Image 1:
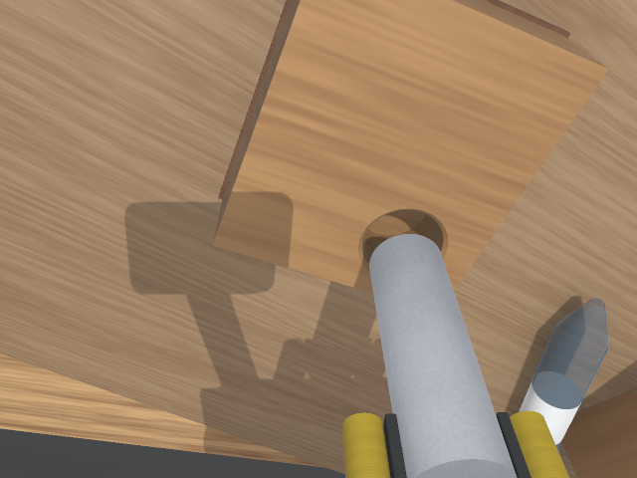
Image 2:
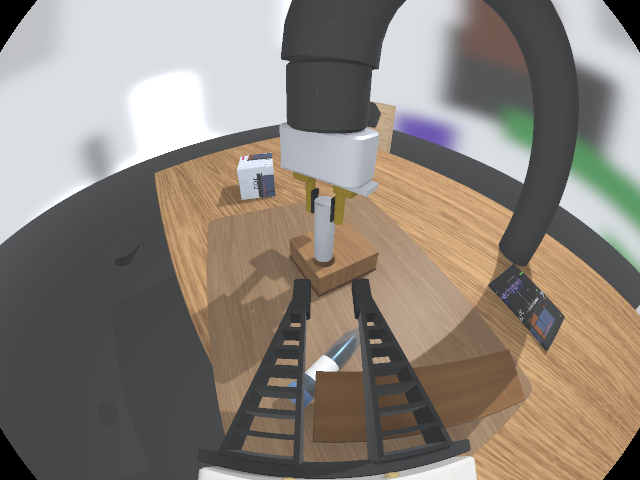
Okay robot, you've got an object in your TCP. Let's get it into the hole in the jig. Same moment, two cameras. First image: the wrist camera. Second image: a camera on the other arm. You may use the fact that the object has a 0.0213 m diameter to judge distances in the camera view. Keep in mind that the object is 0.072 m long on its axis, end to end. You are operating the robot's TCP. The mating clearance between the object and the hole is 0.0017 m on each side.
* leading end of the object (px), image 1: (405, 263)
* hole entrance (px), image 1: (403, 246)
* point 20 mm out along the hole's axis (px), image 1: (414, 289)
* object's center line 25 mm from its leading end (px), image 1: (420, 322)
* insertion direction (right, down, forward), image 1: [-0.02, -0.58, 0.82]
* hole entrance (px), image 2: (324, 259)
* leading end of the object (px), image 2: (323, 255)
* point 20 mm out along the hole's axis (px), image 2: (324, 246)
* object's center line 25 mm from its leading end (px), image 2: (324, 238)
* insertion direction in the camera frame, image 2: [-0.02, 0.78, 0.63]
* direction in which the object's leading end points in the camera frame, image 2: [-0.02, 0.77, 0.63]
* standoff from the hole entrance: 6.6 mm
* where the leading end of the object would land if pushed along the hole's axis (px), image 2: (323, 259)
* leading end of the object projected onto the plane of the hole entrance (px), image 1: (402, 250)
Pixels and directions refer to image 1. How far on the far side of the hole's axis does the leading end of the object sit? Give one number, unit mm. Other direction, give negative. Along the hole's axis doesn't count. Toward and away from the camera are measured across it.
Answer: +1.2
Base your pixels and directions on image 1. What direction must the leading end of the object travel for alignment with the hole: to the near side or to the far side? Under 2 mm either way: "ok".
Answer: ok
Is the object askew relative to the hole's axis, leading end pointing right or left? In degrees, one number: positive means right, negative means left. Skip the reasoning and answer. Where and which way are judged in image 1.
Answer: 0
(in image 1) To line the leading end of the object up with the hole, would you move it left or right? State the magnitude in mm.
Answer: 0.6 mm right
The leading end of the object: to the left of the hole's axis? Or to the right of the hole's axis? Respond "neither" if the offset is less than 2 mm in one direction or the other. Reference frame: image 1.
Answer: neither
